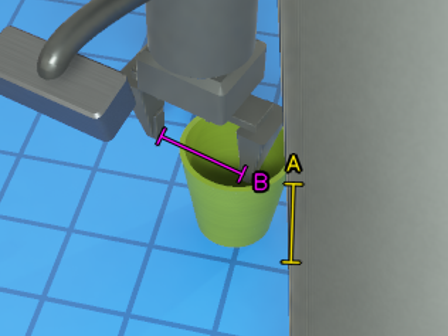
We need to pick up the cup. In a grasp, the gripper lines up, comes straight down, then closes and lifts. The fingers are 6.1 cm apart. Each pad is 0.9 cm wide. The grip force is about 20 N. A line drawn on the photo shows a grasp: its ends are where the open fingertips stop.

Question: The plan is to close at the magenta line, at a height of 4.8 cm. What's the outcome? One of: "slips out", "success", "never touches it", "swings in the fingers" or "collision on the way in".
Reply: success
